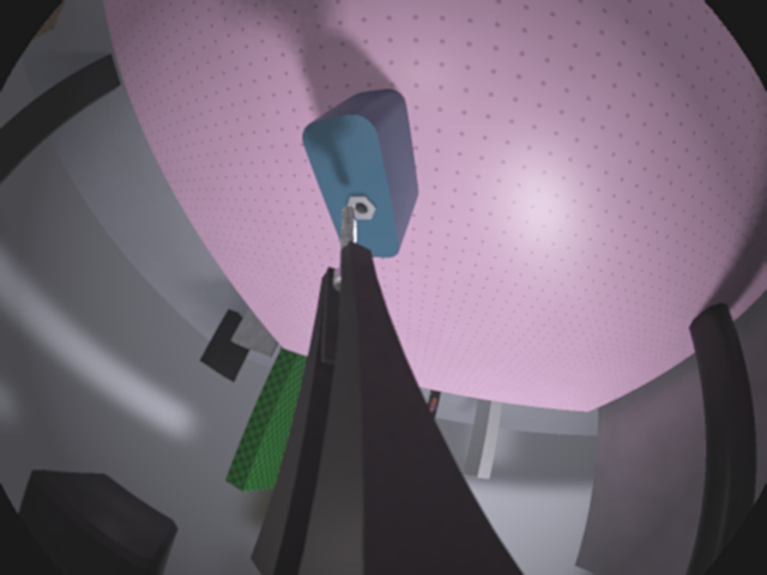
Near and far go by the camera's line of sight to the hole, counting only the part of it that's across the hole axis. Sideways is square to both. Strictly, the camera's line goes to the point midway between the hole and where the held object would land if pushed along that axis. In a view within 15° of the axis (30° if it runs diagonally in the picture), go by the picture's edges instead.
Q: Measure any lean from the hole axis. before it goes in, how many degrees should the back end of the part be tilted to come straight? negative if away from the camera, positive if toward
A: -14°

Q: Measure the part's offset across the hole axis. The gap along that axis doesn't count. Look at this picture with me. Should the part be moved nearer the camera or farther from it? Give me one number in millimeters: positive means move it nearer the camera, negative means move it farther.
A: -4.9 mm

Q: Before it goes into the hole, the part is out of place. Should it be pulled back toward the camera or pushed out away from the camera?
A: Pushed out

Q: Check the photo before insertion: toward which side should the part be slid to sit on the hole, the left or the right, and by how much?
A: The right, 4.5 mm

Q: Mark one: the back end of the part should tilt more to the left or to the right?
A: left

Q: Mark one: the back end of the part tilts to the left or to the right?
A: right
